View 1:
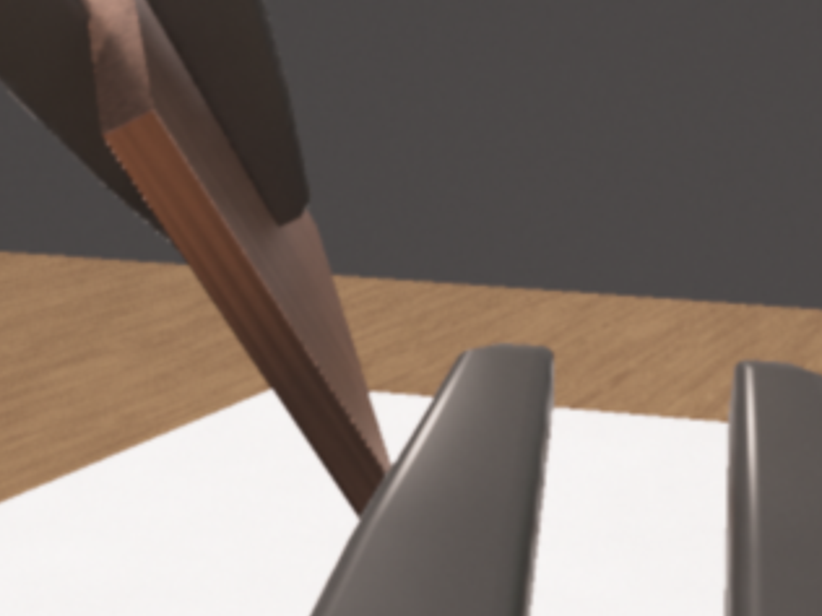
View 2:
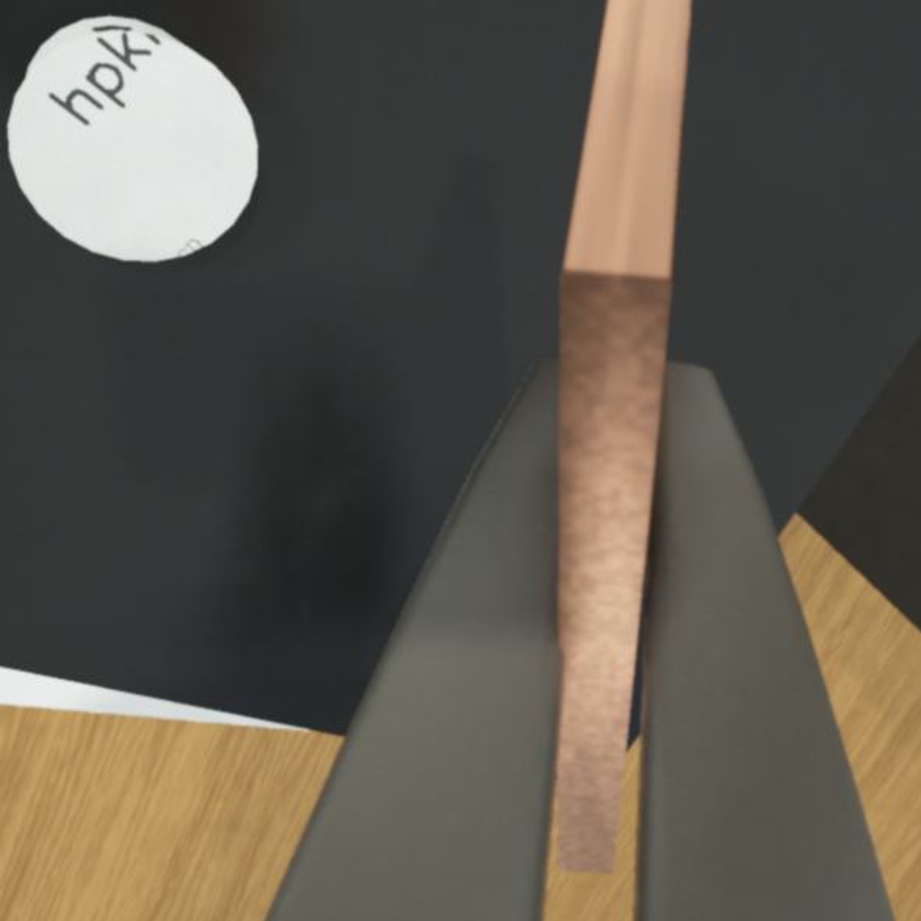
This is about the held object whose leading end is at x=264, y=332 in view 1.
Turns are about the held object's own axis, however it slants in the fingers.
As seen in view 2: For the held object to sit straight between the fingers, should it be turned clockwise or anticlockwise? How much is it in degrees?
anticlockwise, 1°
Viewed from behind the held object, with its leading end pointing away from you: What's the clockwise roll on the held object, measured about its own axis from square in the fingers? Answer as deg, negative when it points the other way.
+1
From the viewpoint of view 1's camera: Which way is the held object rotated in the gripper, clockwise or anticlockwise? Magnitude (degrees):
anticlockwise, 1°
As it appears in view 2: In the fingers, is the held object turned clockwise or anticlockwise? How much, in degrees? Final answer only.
clockwise, 1°
